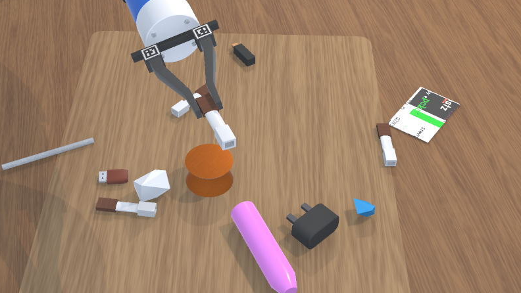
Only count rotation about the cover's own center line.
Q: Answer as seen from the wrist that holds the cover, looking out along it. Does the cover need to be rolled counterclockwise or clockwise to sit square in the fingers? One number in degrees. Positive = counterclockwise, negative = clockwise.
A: -12.7
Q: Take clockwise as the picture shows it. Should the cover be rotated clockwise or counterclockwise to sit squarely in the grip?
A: Counterclockwise
